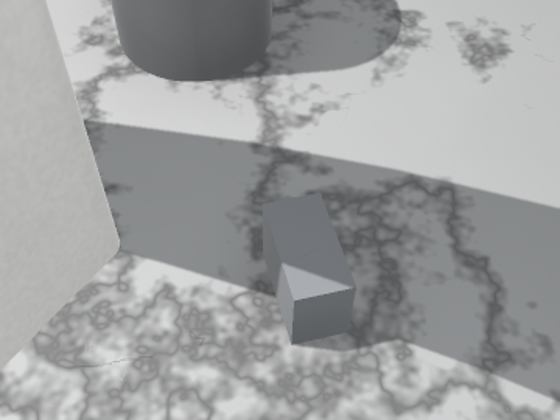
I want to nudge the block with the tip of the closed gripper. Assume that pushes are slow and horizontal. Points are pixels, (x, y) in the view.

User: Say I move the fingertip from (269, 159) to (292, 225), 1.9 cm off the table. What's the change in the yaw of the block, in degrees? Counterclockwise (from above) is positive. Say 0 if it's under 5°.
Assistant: 0
